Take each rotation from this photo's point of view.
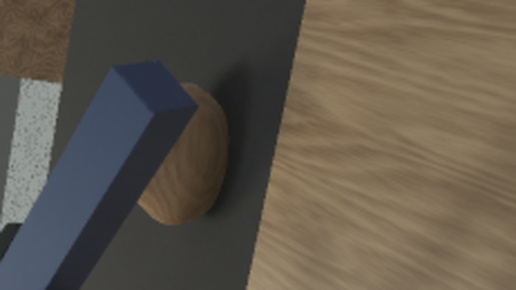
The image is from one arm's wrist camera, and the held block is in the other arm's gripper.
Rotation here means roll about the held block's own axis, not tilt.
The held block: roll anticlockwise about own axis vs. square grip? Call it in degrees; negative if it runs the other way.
18.7
